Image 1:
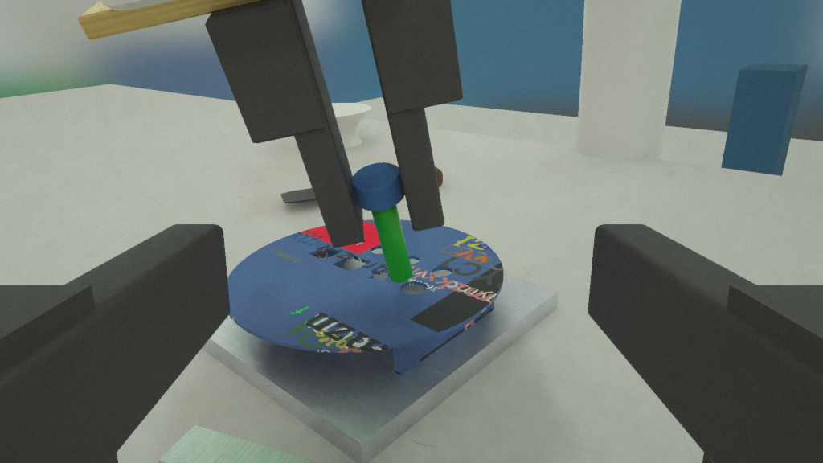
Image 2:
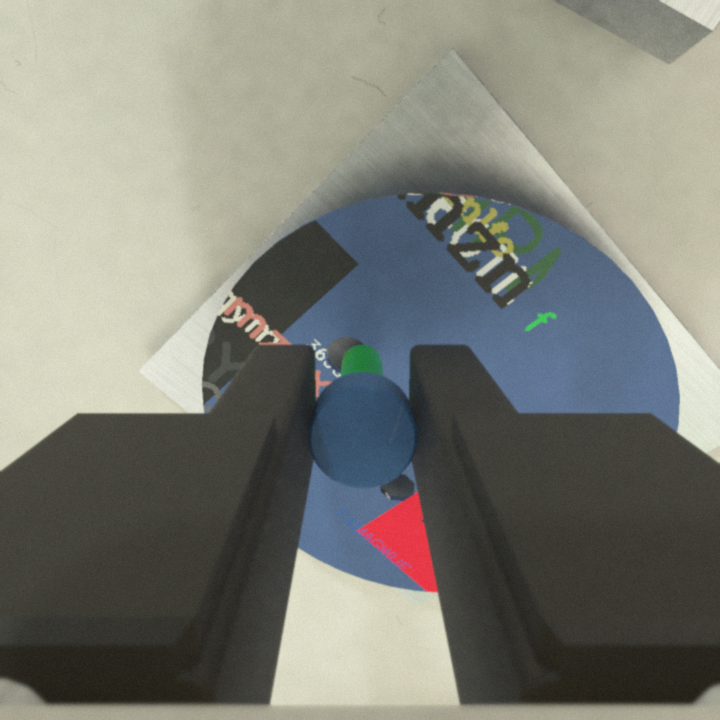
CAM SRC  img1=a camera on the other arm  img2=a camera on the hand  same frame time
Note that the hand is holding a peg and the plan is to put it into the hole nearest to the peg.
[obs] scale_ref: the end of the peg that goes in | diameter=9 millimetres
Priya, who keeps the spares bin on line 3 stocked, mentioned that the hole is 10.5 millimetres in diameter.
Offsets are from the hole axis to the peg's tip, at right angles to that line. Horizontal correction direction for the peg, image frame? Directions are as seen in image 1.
right
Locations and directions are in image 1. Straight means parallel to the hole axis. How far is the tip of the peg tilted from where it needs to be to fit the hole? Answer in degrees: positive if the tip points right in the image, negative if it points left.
+8°
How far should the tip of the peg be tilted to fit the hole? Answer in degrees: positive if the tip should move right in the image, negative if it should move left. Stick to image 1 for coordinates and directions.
-8°
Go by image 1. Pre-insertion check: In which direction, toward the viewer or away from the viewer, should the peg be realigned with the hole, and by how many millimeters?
Away from the viewer, 2.4 mm
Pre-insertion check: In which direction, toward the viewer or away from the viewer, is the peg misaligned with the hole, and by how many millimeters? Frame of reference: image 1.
Toward the viewer, 2.4 mm
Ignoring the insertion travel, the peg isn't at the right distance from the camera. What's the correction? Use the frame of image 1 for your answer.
Move it farther from the camera.
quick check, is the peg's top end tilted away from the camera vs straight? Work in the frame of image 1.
no
